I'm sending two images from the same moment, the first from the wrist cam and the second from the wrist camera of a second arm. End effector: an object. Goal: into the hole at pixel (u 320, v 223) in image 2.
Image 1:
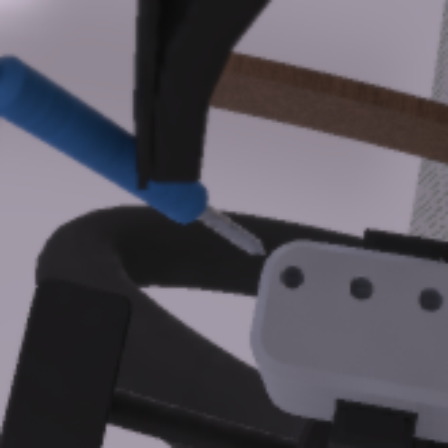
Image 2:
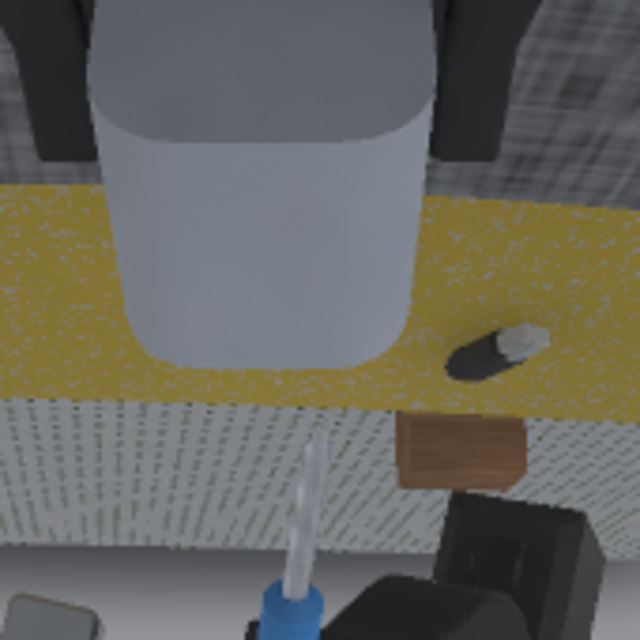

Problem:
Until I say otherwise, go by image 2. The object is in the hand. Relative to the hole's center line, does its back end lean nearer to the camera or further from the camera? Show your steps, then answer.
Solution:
Tip at (322, 417)
30 mm back along its center line: (294, 595)
If it were straight, that would be at (318, 535)
The difference has a component of 66.7 px nearer to the camera
At about 7.11 px/mm, that's 66.7 / 7.11 = 9.4 mm
Its back end leans asin(9.4 / 30) = 18° that way, so its tip points further from the camera
So: nearer

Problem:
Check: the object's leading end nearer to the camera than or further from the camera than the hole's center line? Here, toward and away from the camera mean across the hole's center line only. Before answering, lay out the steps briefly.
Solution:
Image 2: tip at (322, 417), hole at (320, 223)
Image 1: tip at (264, 253), hole at (361, 288)
Let g be the gap along the axis, d the offset away from image 2's camera, and s the offset to the right in image 2
s ≈ 0.9 mm
In image 2 it looks 21.5 mm out along the axis: 0.62 g - 0.78 d = 21.5
In image 1 it looks -18.8 mm across the axis (right is positive): 0.99 d + 0.13 s = -18.8
Solving: g = 10.6 mm, d = -19.1 mm
So: nearer

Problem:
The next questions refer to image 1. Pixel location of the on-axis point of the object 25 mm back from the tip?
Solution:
(204, 212)

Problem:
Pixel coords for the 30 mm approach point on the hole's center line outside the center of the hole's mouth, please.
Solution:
(360, 231)

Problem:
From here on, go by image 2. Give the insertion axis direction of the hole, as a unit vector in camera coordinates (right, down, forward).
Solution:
[0.00, -0.39, -0.92]

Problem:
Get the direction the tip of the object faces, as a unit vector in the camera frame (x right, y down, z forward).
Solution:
[0.10, -0.65, -0.75]

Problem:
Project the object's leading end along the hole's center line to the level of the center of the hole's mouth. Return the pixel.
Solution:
(324, 366)

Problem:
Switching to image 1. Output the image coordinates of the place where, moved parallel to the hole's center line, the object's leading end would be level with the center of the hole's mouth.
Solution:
(269, 272)
